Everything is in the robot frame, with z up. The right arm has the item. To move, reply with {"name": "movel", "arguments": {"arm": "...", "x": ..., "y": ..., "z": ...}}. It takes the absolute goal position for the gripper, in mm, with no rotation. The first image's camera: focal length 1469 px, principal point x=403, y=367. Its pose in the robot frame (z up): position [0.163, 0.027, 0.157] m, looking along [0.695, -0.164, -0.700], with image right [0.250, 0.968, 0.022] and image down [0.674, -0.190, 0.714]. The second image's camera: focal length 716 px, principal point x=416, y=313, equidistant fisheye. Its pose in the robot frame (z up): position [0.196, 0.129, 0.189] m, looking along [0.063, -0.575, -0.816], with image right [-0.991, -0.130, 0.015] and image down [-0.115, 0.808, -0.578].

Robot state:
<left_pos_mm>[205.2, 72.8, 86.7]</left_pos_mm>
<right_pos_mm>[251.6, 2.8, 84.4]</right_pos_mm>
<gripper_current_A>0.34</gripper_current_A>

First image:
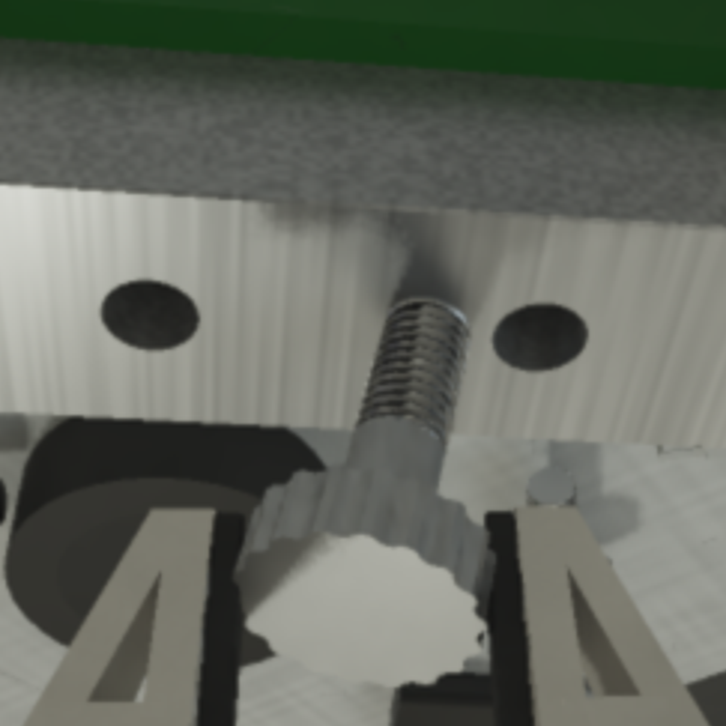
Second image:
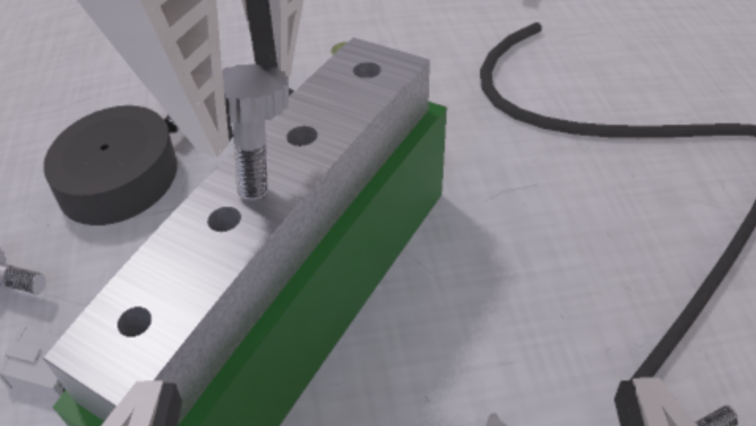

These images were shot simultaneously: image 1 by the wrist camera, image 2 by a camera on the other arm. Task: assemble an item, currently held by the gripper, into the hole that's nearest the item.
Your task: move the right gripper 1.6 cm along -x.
{"name": "movel", "arguments": {"arm": "right", "x": 235.6, "y": 2.8, "z": 84.4}}

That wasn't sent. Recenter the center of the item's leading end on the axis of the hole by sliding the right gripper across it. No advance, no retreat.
{"name": "movel", "arguments": {"arm": "right", "x": 256.5, "y": 12.0, "z": 84.4}}
